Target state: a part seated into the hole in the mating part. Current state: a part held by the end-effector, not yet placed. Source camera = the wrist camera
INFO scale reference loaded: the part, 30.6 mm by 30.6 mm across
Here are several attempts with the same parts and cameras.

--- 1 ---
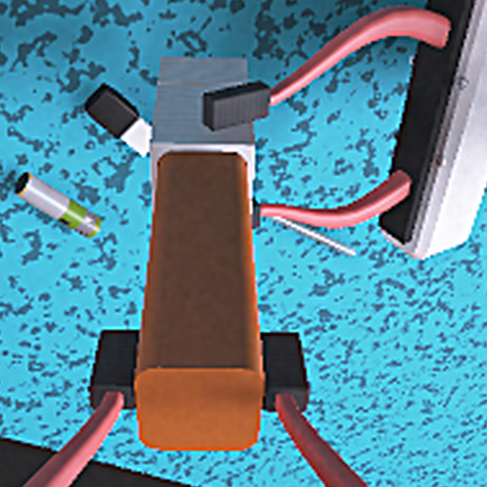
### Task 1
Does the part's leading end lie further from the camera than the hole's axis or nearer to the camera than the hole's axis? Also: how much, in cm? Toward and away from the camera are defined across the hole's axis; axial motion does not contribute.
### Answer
0.0 cm
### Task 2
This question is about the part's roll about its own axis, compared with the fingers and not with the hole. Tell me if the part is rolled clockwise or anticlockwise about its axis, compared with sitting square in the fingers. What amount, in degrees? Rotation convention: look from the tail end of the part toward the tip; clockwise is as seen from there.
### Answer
0 degrees
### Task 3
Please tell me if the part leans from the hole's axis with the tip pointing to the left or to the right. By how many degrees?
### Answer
0 degrees
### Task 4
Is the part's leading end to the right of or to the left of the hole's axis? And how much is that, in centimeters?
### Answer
0.0 cm
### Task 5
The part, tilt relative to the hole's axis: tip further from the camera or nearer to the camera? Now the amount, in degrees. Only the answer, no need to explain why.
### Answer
0 degrees
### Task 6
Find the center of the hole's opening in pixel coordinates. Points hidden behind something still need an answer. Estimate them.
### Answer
(202, 191)

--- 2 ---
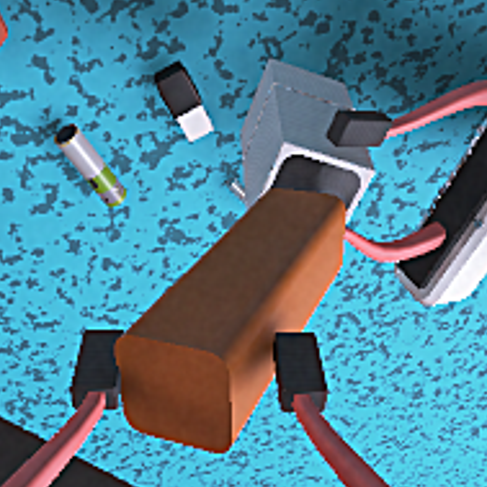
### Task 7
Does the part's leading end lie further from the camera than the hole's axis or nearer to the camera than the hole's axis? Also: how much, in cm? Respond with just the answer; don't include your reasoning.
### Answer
Further, 0.3 cm
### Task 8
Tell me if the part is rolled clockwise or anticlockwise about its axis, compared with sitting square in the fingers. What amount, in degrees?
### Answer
Anticlockwise, 4 degrees
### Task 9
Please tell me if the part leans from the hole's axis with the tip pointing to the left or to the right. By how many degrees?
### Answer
Right, 21 degrees
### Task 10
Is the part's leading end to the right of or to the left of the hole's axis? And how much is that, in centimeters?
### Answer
Left, 0.5 cm
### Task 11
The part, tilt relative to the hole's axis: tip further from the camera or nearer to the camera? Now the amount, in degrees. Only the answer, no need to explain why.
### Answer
Further, 15 degrees
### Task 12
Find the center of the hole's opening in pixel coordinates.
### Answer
(309, 199)

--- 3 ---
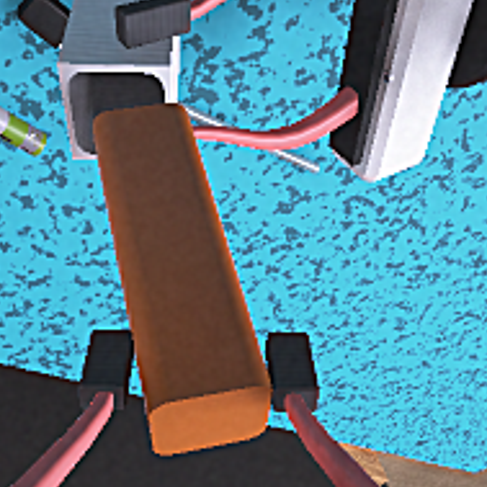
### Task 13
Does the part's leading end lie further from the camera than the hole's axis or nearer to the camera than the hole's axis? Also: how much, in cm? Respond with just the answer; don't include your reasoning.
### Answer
Further, 0.3 cm
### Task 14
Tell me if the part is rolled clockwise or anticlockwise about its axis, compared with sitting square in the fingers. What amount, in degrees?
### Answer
0 degrees
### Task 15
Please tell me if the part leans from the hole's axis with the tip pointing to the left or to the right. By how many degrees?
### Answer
Left, 14 degrees
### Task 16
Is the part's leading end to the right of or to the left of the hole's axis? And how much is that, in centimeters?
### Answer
Right, 0.9 cm
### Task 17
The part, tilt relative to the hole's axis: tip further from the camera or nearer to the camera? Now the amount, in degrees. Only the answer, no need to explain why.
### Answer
Nearer, 4 degrees
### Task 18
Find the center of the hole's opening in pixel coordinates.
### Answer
(118, 115)

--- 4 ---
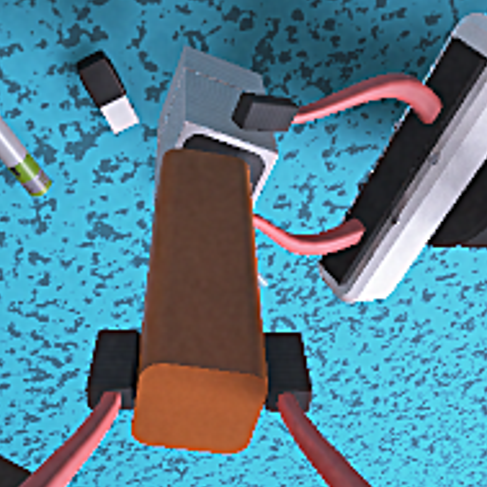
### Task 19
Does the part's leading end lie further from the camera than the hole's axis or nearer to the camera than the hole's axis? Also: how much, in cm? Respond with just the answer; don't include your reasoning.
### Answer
Nearer, 0.2 cm
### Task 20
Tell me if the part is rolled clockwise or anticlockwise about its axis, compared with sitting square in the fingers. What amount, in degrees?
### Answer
Clockwise, 9 degrees
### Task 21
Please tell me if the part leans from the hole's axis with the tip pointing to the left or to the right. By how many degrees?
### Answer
Right, 2 degrees
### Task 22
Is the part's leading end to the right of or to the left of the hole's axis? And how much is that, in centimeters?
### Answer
Left, 0.5 cm
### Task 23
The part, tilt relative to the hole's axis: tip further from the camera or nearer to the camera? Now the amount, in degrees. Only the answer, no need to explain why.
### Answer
Nearer, 2 degrees
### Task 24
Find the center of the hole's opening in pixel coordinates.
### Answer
(214, 181)

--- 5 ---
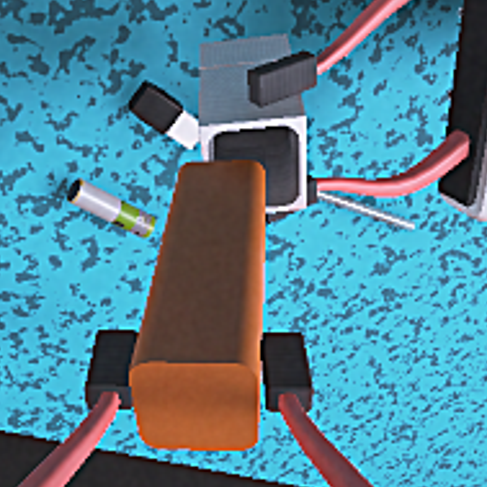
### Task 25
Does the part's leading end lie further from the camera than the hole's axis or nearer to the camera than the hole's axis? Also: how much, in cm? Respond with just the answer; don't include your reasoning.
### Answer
Further, 1.0 cm
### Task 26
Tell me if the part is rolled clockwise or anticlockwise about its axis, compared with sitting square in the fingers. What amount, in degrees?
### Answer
Anticlockwise, 5 degrees
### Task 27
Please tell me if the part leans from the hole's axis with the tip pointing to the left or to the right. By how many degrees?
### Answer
Right, 4 degrees
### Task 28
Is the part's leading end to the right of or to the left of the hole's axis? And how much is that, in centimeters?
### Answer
Left, 1.2 cm
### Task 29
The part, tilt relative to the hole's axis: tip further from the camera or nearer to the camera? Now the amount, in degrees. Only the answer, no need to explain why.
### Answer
Further, 3 degrees
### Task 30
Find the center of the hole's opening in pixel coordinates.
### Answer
(255, 170)

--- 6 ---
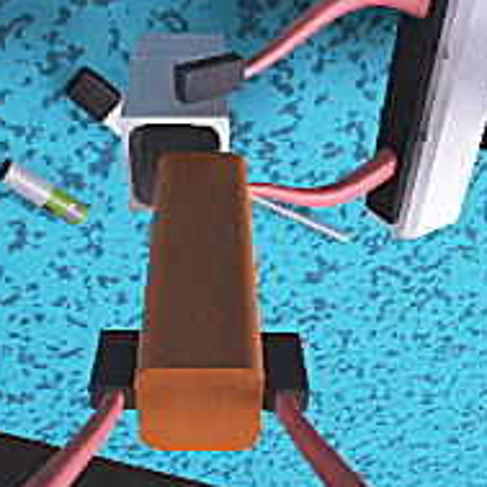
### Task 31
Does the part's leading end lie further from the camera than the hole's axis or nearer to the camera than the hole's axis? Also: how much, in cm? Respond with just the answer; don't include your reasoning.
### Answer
Further, 0.9 cm
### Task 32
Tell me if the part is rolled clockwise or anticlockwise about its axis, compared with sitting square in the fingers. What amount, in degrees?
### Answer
0 degrees
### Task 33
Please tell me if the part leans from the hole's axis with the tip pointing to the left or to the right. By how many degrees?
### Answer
0 degrees
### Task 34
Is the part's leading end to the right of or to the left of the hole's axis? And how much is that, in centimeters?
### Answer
Right, 1.0 cm
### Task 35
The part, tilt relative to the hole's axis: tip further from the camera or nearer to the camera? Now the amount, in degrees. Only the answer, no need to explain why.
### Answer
0 degrees
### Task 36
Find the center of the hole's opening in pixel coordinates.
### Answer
(175, 167)

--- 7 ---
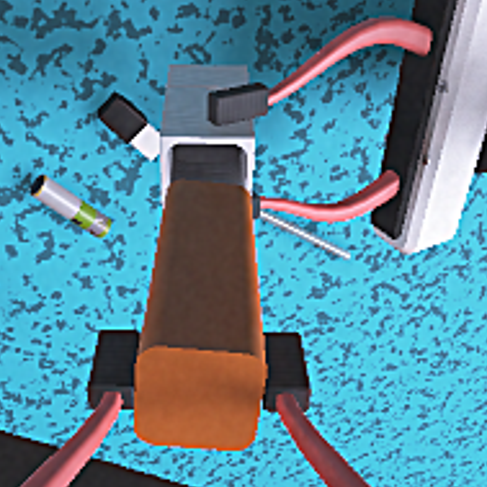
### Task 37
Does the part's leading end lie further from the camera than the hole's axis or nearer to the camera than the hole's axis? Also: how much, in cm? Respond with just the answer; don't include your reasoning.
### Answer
Further, 0.3 cm
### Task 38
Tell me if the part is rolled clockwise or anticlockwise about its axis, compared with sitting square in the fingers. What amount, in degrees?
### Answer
Clockwise, 4 degrees
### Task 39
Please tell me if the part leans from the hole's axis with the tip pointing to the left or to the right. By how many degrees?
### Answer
Right, 1 degree
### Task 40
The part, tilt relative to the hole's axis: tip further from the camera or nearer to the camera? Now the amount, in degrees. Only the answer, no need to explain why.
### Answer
Further, 7 degrees
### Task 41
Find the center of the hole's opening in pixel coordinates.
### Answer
(206, 181)

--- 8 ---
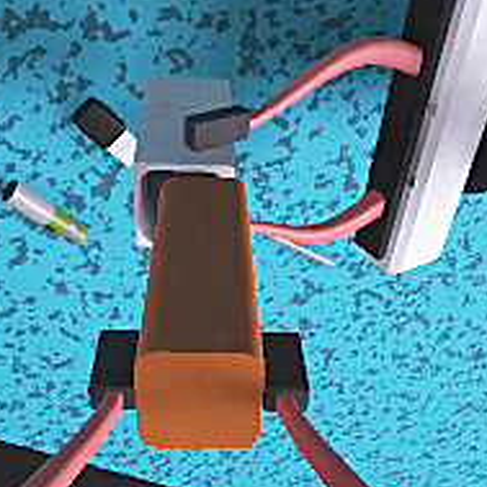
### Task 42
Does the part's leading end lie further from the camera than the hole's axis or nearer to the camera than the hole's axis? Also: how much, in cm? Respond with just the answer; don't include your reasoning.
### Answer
Nearer, 0.1 cm
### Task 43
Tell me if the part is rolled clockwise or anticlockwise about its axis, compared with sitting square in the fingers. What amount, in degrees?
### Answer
0 degrees
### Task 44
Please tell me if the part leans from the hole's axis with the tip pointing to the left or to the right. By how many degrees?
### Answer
Right, 1 degree
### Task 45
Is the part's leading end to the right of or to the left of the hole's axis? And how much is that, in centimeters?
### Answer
Right, 0.8 cm
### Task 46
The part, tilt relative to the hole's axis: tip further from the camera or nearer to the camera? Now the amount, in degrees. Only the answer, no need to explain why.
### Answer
Further, 7 degrees
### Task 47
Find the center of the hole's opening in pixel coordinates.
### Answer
(182, 208)
